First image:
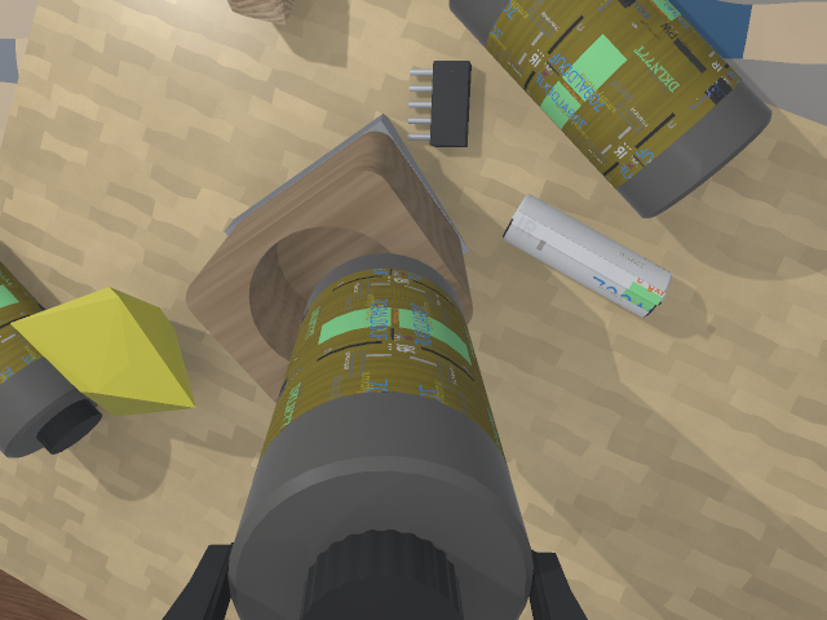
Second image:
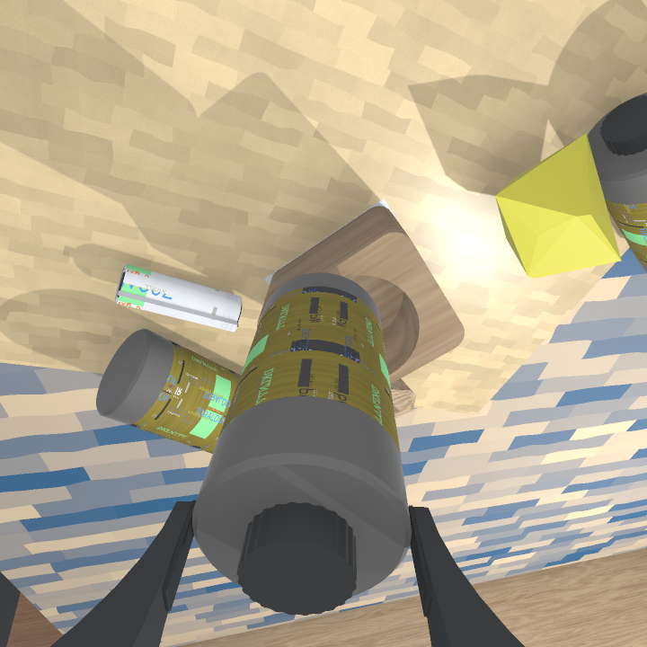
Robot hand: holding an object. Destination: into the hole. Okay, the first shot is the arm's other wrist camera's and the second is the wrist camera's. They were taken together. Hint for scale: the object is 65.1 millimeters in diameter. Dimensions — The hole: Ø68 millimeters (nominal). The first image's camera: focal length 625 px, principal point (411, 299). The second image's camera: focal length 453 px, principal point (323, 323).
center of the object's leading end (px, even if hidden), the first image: (384, 327)
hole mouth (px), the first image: (331, 304)
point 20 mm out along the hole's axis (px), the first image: (325, 327)
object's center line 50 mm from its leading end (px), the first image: (383, 390)
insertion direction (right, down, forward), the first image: [0.00, -0.44, 0.90]
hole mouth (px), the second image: (359, 332)
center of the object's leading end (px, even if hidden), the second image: (321, 326)
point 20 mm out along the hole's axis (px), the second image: (362, 348)
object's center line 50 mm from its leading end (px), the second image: (316, 378)
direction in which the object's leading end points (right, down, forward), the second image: [0.04, -0.47, 0.88]
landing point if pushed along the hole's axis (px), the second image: (321, 321)
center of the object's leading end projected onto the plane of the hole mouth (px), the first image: (384, 319)
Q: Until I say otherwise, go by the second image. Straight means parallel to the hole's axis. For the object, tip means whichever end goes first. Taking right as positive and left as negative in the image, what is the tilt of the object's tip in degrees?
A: 3°
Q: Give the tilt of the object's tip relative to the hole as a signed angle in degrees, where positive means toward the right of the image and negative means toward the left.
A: +3°
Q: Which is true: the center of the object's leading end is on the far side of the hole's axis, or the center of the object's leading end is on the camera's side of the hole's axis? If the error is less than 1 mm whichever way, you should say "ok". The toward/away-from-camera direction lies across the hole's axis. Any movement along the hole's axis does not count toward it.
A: camera's side
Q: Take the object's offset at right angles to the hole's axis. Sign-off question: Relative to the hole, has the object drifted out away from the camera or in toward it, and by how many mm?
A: In toward the camera, 8.7 mm
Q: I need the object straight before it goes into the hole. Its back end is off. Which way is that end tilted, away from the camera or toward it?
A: Away from the camera.
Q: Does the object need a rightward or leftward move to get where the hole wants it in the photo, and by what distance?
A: Rightward, 21.2 mm
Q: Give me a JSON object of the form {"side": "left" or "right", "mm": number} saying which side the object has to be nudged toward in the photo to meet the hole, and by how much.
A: {"side": "right", "mm": 21.2}
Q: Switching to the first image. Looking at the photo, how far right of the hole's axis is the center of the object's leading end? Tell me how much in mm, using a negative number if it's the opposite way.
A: 22.7
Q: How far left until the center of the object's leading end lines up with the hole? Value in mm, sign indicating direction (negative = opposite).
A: 22.7
